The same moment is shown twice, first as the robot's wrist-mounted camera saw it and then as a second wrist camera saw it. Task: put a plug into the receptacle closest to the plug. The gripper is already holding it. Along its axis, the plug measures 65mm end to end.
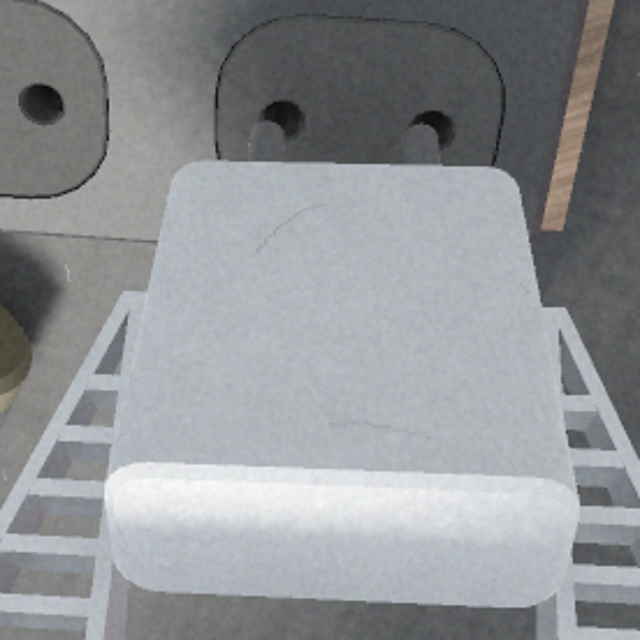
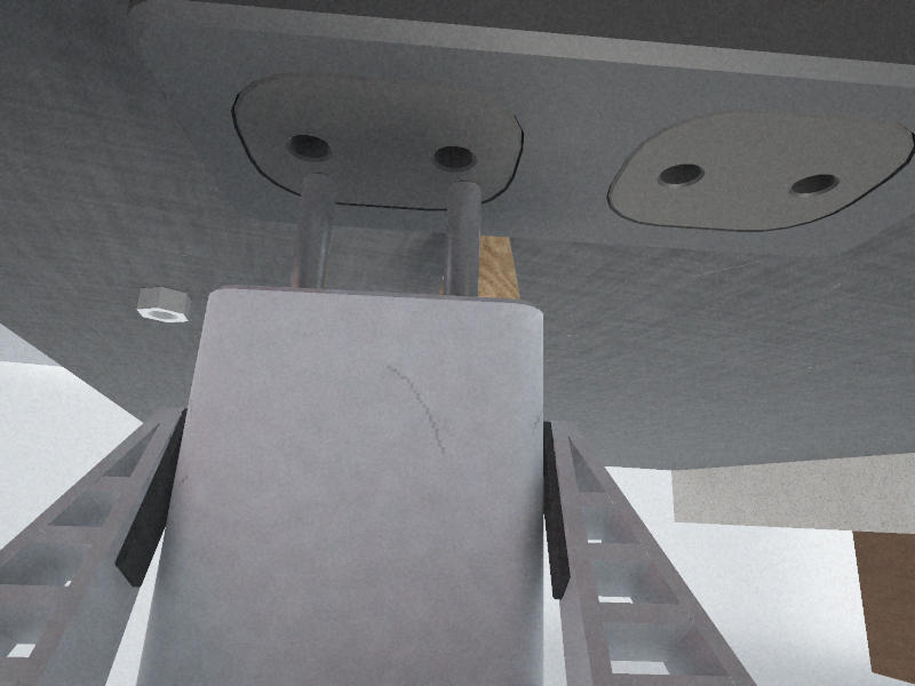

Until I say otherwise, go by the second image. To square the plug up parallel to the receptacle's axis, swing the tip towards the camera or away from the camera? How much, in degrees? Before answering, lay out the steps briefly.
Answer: Tip at (393, 183)
50 mm back along its center line: (356, 593)
If it were straight, that would be at (364, 591)
The difference has a component of 2.7 px towards the camera
At about 1.3 px/mm, that's 2.7 / 1.3 = 2.1 mm
Its tail end leans asin(2.1 / 50) = 2° that way, so its tip points away from the camera
Final answer: towards, 2°

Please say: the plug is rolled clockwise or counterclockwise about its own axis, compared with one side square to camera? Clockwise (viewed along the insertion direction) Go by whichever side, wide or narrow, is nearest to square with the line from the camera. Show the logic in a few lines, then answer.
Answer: Across its tip, its midline runs from (305, 178) to (481, 188)
Square to the camera, that would run from (303, 172) to (479, 194)
So it's rolled about 7° counterclockwise
Final answer: counterclockwise

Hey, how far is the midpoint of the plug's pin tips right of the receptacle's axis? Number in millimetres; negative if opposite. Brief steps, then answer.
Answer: Tip at (393, 183), receptacle at (382, 154)
Gap along the axis ≈ 3.9 mm
Pushed straight in, it lands at (395, 157)
Its miss has a component of 13.0 px right
Scale that way ≈ 7.6 px/mm
Offset = 13.0 / 7.6 = 1.7 mm
Final answer: 1.7

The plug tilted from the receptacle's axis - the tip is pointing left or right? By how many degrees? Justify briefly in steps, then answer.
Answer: Tip at (393, 183)
50 mm back along its center line: (356, 593)
If it were straight, that would be at (364, 591)
The difference has a component of 7.5 px left
At about 9.41 px/mm, that's 7.5 / 9.41 = 0.8 mm
Its tail end leans asin(0.8 / 50) = 1° that way, so its tip points right
Final answer: right, 1°

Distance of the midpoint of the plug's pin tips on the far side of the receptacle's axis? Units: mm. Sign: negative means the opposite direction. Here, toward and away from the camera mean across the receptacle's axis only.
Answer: 0.4

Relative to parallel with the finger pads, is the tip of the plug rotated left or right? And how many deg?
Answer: right, 1°

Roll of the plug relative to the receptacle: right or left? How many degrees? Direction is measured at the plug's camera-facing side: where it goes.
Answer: left, 3°

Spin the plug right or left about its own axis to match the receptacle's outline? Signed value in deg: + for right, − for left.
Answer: 3
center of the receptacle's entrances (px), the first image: (356, 126)
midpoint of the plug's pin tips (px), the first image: (343, 135)
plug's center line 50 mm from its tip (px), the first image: (339, 414)
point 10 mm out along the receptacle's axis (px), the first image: (356, 165)
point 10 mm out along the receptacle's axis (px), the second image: (377, 223)
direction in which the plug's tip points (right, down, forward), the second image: [0.04, -0.95, 0.31]
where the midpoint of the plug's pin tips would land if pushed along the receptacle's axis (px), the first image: (344, 121)
